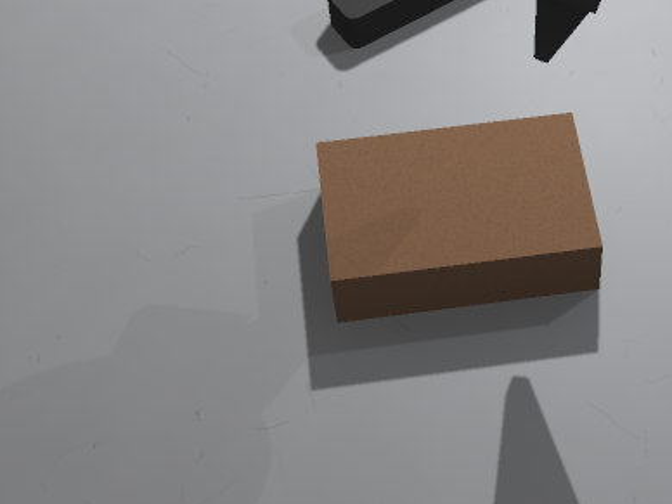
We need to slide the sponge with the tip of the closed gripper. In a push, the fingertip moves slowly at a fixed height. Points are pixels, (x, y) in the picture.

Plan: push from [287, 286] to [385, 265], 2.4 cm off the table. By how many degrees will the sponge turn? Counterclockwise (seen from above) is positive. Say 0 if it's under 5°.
10
